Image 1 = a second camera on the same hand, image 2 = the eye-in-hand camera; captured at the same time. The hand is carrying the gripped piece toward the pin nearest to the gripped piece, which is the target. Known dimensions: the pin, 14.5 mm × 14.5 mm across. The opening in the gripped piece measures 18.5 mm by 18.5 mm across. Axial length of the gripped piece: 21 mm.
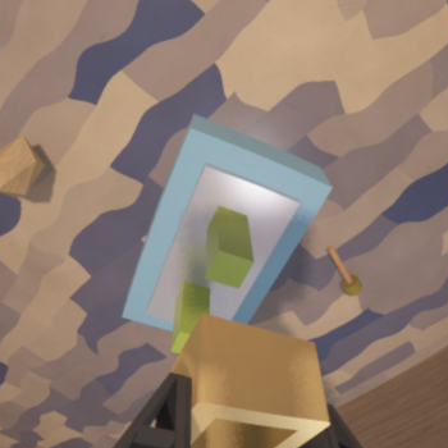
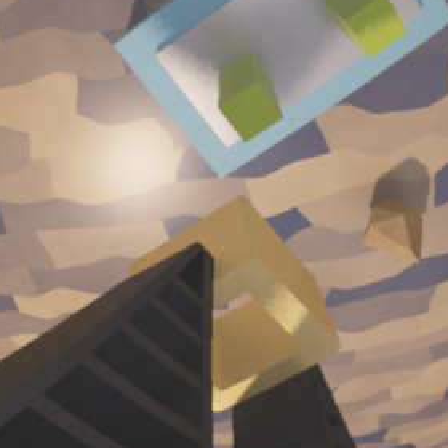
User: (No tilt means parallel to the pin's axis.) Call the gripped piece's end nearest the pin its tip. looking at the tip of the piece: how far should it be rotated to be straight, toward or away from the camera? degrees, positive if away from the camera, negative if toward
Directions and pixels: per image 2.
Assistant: -3°
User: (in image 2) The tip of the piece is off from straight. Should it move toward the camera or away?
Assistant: toward
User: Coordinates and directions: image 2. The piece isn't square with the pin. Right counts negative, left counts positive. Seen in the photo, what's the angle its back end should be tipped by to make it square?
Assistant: 4°
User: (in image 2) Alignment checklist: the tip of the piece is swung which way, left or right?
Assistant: left
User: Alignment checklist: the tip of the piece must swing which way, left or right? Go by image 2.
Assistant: right
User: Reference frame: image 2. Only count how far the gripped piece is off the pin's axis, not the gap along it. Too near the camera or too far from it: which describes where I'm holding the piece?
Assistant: Too far from it.
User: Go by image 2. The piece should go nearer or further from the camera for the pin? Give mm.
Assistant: Nearer, 13.0 mm.
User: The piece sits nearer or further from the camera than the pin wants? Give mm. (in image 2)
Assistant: Further, 13.0 mm.
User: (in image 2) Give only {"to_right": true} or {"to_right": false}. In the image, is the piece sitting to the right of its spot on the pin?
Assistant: {"to_right": false}
